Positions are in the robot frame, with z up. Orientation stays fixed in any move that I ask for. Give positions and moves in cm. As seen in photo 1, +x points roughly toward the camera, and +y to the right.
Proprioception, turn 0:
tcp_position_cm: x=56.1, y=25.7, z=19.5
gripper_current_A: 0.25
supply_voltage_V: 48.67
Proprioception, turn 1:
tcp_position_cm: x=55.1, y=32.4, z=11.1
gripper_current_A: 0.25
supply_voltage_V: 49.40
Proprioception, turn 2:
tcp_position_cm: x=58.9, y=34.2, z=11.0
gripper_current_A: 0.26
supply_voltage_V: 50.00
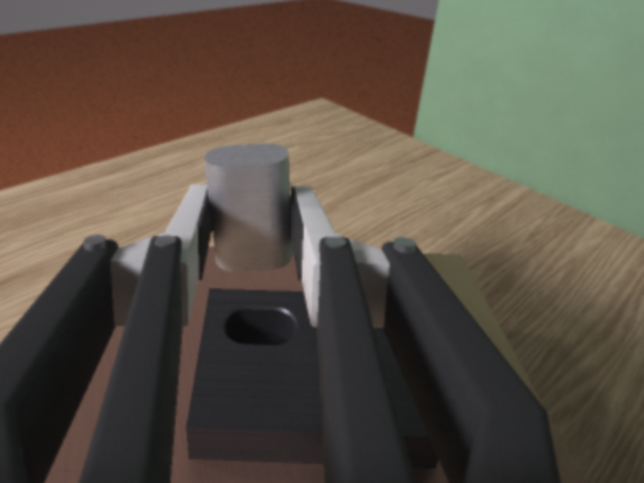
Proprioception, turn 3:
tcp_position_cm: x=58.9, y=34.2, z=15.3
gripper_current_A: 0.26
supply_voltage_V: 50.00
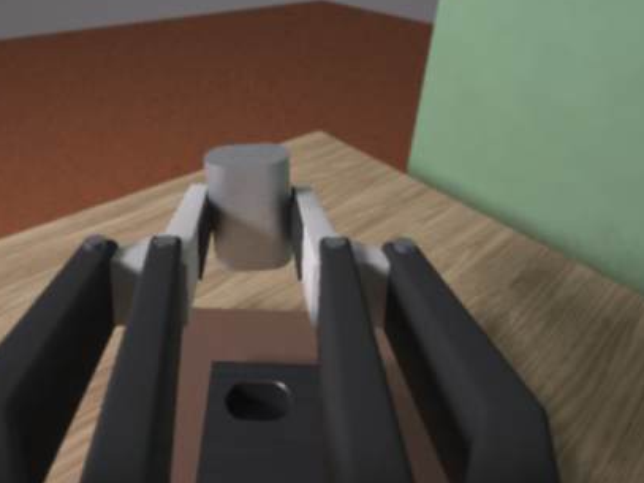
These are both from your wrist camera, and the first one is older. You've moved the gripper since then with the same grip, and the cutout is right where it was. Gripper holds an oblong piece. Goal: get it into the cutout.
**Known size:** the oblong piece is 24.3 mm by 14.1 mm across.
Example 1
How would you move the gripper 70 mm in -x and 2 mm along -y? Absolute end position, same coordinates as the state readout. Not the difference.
x=51.9, y=34.0, z=15.3
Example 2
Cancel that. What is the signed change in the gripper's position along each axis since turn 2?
x=0.0, y=0.0, z=4.3
